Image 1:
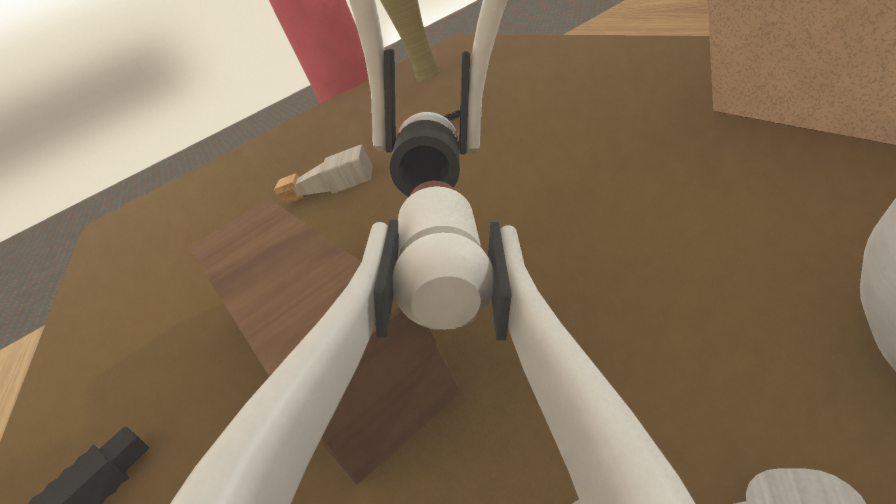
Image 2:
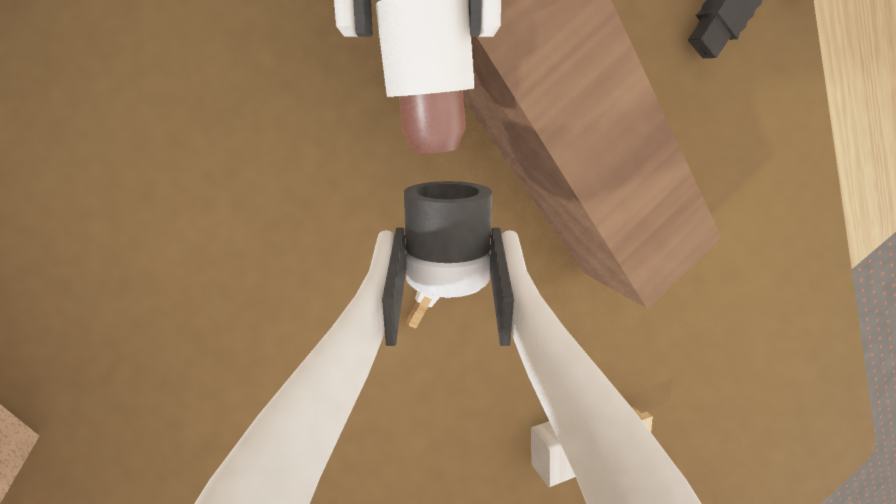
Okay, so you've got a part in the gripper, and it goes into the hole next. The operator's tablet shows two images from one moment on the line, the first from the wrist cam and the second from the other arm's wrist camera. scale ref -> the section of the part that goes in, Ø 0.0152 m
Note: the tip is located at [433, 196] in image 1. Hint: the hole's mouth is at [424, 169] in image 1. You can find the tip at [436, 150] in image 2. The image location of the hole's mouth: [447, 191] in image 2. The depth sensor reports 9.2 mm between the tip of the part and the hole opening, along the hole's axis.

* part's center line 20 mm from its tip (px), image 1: [437, 232]
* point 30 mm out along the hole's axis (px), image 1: [419, 217]
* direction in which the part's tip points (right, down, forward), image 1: [-0.08, -0.57, 0.82]
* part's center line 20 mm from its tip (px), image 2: [427, 63]
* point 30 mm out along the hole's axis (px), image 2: [447, 58]
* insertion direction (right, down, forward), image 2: [0.00, 0.93, 0.36]
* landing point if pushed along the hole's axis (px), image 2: [436, 186]
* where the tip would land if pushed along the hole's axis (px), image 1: [433, 183]

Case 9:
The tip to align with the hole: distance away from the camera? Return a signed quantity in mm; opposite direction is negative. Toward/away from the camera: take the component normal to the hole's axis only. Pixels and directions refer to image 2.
-4.5

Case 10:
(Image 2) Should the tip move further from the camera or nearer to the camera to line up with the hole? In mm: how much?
4.5 mm nearer

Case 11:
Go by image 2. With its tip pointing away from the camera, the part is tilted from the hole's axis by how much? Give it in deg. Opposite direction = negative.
-2

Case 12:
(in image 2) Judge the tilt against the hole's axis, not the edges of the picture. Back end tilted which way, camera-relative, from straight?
Away from the camera.

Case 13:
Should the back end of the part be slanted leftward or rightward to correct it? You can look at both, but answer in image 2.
It should be slanted rightward.

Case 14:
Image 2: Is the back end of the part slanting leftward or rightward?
It slants leftward.

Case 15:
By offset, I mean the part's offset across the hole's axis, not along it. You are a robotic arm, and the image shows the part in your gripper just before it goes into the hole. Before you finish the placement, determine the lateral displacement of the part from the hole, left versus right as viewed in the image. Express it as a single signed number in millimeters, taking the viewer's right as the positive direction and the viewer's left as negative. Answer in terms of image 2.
-2.8 mm
